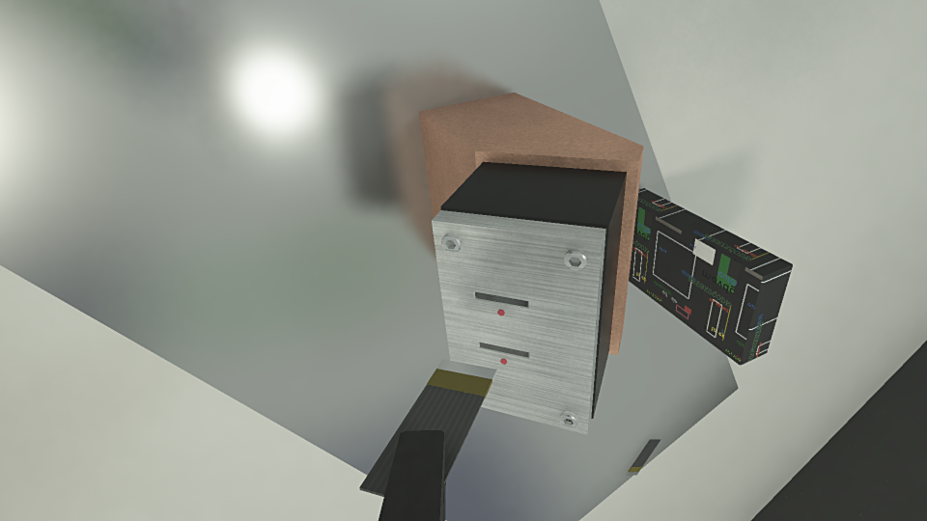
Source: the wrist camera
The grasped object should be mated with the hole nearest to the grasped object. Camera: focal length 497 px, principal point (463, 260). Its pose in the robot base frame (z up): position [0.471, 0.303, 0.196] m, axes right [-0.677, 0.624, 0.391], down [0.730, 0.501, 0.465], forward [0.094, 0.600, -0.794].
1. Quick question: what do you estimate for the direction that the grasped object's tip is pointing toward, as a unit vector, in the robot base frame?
[-0.43, 0.53, -0.73]
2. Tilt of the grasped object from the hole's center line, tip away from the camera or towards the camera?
Away
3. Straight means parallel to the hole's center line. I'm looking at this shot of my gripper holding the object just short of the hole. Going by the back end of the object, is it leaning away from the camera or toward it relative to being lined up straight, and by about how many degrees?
Toward the camera, 10°
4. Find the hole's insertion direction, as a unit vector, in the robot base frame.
[-0.57, 0.43, -0.70]
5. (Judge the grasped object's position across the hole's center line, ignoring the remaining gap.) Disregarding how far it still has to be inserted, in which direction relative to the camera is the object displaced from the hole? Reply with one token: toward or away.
away
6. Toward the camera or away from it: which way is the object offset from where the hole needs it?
Away
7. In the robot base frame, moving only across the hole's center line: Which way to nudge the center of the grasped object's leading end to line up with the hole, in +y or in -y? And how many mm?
-y, 3.5 mm
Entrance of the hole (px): (500, 300)
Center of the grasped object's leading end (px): (469, 365)
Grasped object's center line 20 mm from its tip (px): (438, 421)
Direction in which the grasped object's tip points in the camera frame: [0.33, -0.39, 0.86]
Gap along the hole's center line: 20.7 mm
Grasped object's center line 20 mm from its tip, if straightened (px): (434, 430)
